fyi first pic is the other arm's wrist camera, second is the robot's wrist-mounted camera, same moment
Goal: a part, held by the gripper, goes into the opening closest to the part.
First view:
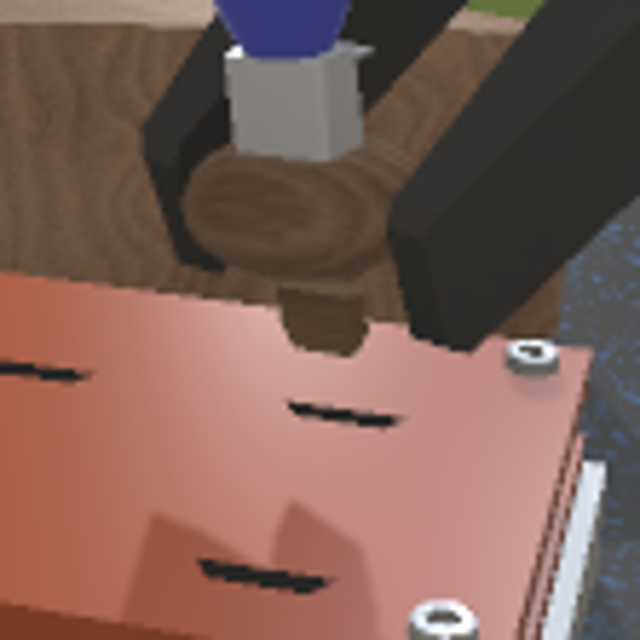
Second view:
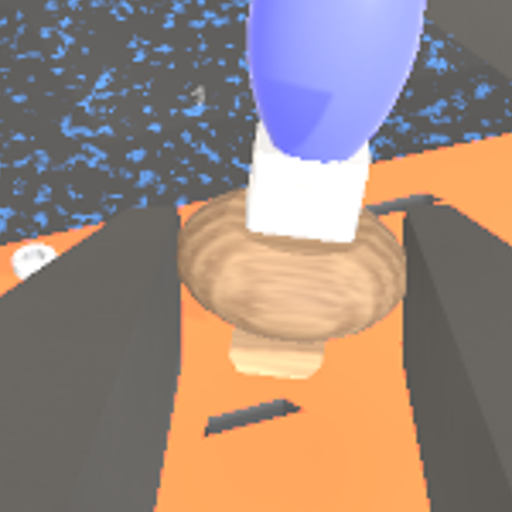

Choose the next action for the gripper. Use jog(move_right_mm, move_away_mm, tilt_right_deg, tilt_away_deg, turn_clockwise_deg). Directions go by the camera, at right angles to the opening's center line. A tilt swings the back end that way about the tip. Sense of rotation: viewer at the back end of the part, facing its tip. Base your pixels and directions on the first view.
jog(2.2, -1.2, 8, -2, -21)
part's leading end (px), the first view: [322, 350]
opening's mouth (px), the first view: [342, 415]
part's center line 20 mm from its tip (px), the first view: [300, 151]
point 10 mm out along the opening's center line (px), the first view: [346, 320]
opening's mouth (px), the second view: [250, 415]
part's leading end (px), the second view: [272, 372]
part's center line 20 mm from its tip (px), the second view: [299, 223]
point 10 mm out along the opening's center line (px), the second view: [249, 348]
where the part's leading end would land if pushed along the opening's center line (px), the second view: [272, 414]
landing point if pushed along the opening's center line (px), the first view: [320, 409]
